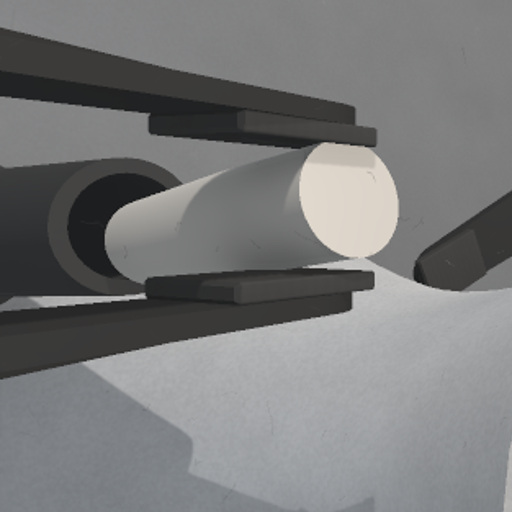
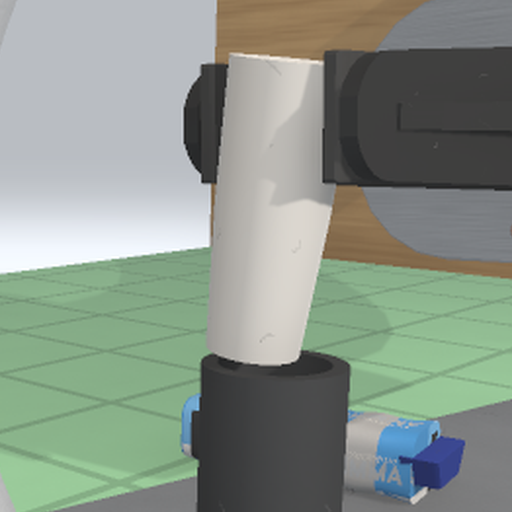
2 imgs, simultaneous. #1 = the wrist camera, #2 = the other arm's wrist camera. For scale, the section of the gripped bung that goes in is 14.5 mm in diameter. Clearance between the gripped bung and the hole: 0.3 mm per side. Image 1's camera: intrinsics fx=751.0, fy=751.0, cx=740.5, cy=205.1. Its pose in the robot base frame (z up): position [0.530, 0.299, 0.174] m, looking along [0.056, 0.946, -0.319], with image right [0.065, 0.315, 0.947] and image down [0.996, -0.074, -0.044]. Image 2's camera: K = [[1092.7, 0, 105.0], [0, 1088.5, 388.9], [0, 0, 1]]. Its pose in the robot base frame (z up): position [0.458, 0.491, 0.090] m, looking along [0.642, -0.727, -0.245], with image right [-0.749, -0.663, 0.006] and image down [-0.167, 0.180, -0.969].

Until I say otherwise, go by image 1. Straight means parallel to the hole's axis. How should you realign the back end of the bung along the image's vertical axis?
Tilt it down
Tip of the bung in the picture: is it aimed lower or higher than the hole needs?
lower
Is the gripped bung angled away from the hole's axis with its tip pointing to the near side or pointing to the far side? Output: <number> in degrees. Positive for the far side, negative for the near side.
0
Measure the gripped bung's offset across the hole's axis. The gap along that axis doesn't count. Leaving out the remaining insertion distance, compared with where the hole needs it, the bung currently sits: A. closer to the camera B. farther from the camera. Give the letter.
B
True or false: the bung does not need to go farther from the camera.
True
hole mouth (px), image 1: [129, 226]
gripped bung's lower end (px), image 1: [152, 242]
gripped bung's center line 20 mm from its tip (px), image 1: [256, 219]
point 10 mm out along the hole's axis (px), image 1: [180, 223]
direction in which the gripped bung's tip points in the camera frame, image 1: [-0.94, 0.17, 0.31]
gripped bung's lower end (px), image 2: [252, 350]
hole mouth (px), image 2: [275, 363]
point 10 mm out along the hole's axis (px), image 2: [278, 287]
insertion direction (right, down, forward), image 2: [-0.01, 0.97, 0.25]
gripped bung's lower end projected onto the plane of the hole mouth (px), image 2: [251, 362]
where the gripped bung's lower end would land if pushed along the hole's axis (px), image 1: [144, 242]
